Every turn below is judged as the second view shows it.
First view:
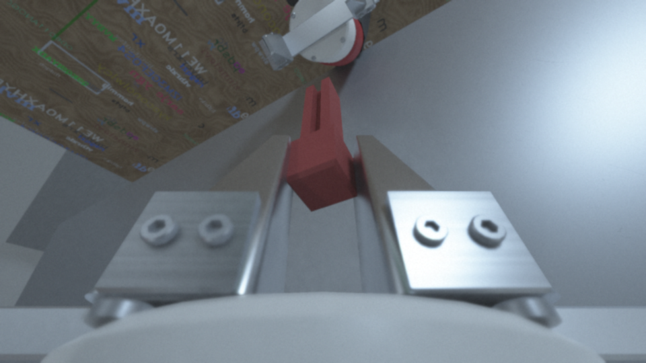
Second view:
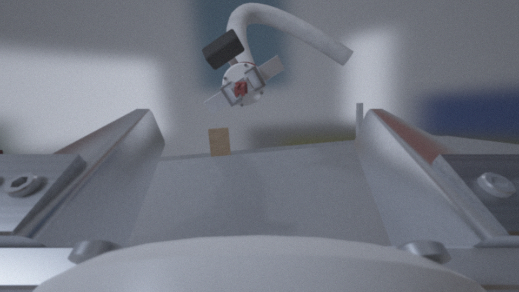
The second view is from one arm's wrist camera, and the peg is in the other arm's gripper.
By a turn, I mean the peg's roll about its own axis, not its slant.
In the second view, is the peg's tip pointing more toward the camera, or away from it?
Toward

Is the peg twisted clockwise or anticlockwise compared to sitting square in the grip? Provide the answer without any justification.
Clockwise
